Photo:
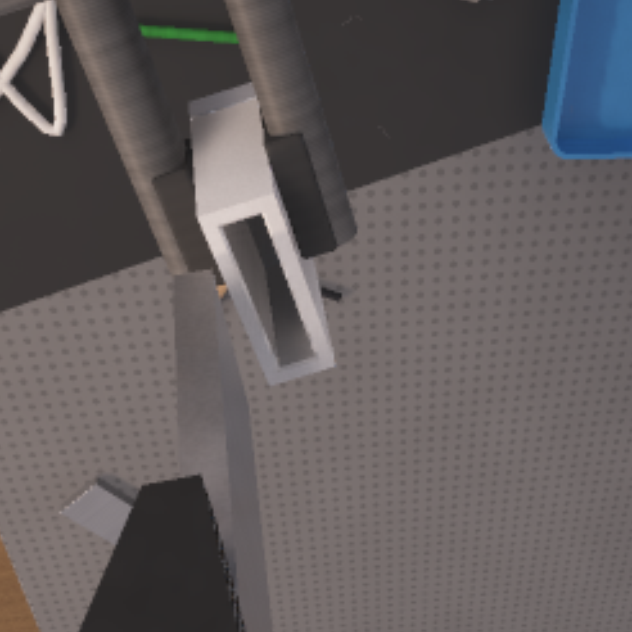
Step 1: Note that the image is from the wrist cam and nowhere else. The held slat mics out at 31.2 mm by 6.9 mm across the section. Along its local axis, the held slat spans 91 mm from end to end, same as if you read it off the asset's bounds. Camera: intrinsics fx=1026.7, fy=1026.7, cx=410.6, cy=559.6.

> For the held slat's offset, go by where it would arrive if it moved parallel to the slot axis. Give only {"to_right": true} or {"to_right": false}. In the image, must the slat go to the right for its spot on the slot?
{"to_right": true}
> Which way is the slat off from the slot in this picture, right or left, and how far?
Left, 11.6 mm
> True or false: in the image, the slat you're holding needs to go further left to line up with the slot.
False
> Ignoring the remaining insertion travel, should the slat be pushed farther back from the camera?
No.
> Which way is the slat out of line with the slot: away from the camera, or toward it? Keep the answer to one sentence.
It is out of line away from the camera.
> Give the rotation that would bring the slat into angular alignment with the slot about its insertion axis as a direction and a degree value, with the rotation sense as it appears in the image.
anticlockwise 8 deg
